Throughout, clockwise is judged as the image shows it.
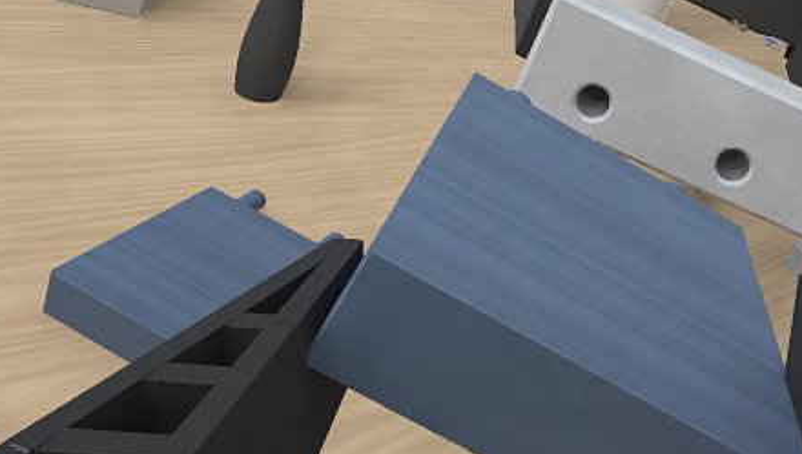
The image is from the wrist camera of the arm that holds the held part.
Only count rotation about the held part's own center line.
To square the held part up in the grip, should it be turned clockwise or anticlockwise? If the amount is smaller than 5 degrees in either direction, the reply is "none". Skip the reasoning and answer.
Anticlockwise
